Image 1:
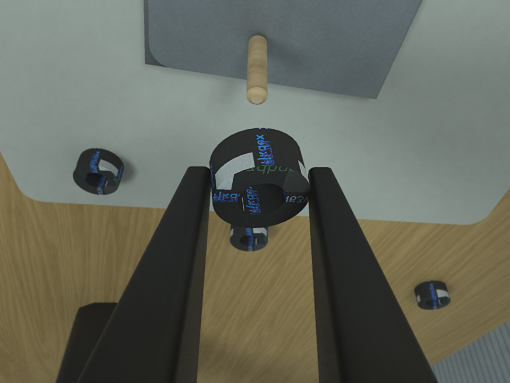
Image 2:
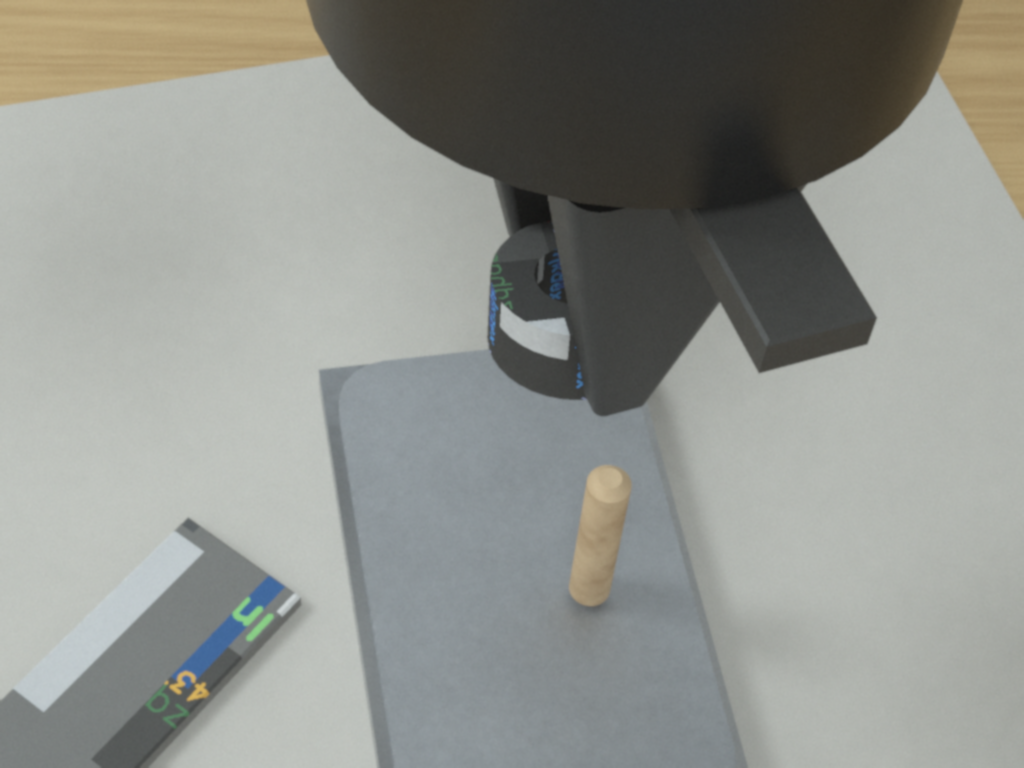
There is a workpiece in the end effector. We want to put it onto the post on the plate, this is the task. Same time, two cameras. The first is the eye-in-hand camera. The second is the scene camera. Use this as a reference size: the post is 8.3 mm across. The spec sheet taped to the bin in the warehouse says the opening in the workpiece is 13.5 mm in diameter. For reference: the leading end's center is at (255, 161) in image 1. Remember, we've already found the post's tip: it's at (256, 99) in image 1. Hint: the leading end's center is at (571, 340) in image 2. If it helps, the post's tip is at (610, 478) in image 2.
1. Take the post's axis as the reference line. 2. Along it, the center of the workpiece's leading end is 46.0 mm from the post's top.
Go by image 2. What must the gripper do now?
Tilt the workpiece's rear end 2° right and 8° closer to the camera, pivoting on its leading end. Move the workpiece 10 mm right and 6 mm farther from the camera. Then guide it straight on.
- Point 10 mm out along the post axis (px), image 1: (256, 115)
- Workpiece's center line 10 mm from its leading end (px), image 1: (260, 187)
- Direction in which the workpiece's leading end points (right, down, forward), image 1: [-0.13, -0.77, 0.63]
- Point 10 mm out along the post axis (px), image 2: (616, 447)
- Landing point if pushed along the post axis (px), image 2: (549, 495)
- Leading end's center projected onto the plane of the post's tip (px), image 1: (256, 72)
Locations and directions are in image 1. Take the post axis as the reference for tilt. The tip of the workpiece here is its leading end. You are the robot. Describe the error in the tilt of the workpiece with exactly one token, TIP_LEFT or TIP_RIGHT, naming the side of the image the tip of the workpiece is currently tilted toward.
TIP_LEFT
